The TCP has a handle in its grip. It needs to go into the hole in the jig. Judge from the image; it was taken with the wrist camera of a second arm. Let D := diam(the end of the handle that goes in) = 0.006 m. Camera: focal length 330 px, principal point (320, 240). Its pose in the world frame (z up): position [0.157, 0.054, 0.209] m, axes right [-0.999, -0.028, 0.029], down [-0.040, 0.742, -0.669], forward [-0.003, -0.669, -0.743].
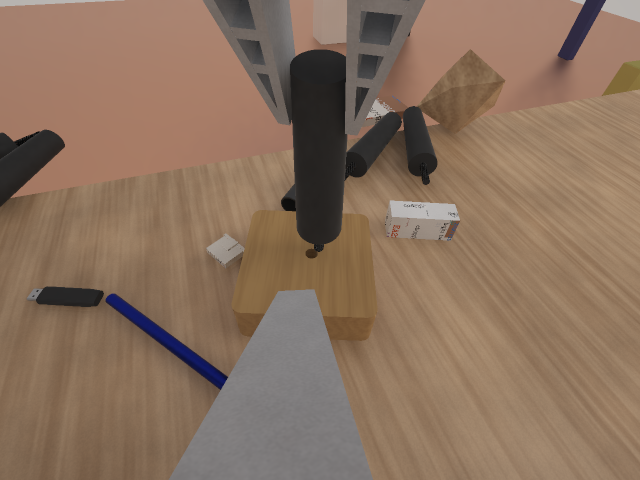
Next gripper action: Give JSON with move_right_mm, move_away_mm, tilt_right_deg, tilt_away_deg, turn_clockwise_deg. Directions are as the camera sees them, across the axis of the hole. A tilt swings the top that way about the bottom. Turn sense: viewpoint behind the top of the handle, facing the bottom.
{"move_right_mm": -4.2, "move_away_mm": -4.1, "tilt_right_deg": 1, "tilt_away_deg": 10, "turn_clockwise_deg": 0}

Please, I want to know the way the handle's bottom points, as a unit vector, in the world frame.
[-0.01, -0.17, -0.99]

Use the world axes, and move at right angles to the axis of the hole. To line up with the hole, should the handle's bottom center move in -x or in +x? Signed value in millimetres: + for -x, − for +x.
-4.1

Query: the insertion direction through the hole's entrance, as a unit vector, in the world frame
[0.00, 0.00, -1.00]

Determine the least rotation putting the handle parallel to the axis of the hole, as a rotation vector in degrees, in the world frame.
[10, -1, 0]

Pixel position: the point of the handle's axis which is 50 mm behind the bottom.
(319, 193)

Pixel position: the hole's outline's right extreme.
(317, 253)

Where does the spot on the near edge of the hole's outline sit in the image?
(311, 258)

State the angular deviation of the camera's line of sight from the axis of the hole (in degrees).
39.6°

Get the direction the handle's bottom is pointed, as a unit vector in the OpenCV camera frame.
[-0.01, 0.53, 0.85]

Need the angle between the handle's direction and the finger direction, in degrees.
11.9°

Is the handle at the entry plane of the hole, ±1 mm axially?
Yes

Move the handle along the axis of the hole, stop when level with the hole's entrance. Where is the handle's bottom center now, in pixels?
(318, 248)
